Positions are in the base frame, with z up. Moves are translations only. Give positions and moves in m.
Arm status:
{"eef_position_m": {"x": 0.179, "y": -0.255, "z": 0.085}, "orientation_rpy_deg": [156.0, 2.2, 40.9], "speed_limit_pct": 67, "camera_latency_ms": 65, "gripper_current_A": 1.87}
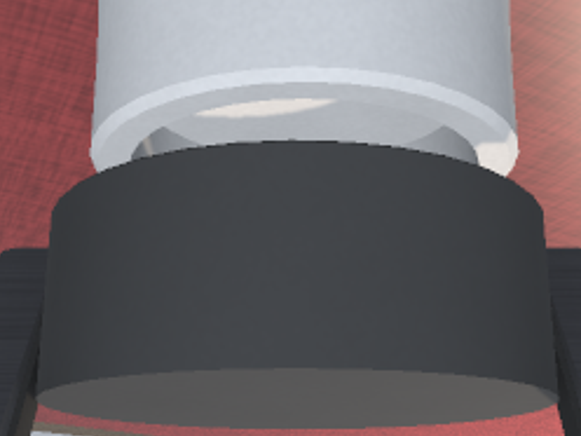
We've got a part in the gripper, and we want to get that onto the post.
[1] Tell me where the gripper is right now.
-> {"x": 0.179, "y": -0.255, "z": 0.085}
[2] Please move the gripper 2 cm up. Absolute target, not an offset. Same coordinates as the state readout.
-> {"x": 0.179, "y": -0.255, "z": 0.105}
